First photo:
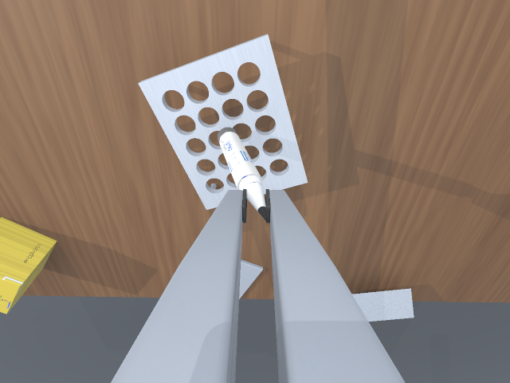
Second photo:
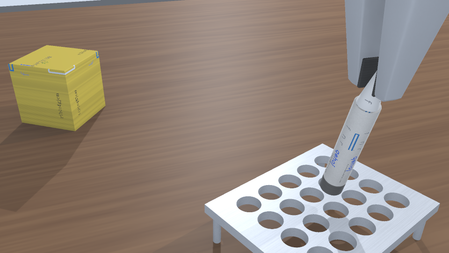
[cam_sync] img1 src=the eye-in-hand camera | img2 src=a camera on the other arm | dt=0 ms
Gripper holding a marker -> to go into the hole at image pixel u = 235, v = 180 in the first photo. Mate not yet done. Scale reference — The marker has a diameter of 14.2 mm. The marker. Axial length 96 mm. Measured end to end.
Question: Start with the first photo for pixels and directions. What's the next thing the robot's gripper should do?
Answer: Swing the marker's rear end 15 degrees left and 3 degrees away from the camera, pivoting on its leading end. Move the marker 11 mm right and 42 mm away from the camera. Then slide it straight in.
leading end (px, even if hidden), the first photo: x=227, y=136
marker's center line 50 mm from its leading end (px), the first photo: x=243, y=169
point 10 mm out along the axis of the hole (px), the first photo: x=235, y=186
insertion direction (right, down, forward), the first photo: [0.00, -0.56, 0.83]
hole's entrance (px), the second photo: x=270, y=219
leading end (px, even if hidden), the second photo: x=330, y=187
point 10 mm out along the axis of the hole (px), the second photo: x=271, y=206
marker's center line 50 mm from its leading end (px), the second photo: x=356, y=128
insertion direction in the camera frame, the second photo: [-0.01, 0.87, 0.48]
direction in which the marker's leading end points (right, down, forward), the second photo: [-0.11, 0.73, 0.68]
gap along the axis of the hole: 9 mm
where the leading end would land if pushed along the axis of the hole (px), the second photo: x=328, y=199
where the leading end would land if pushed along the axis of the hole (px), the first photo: x=228, y=130
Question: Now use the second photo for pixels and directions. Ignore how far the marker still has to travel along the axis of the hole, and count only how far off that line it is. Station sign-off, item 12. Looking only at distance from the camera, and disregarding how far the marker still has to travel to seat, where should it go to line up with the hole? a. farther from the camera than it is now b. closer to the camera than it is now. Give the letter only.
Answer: b
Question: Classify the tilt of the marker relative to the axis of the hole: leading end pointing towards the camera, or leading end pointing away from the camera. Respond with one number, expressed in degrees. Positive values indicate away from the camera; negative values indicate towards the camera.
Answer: +12
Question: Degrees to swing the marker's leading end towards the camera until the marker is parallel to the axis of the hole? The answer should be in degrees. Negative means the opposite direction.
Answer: +12
